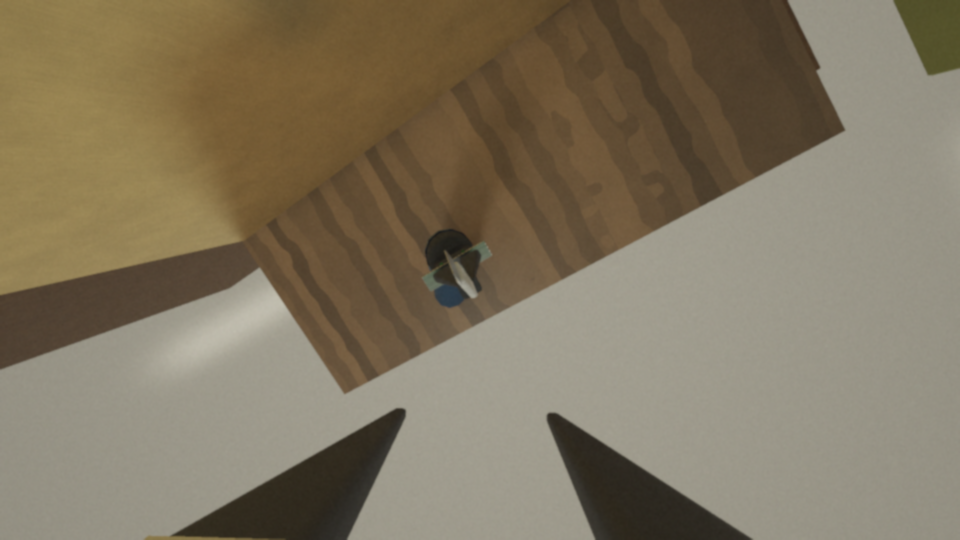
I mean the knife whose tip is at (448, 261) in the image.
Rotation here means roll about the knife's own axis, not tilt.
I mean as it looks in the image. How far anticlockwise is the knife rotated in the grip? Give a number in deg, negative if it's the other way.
-8.9

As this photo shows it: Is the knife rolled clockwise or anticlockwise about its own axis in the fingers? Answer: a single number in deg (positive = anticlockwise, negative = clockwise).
-8.9
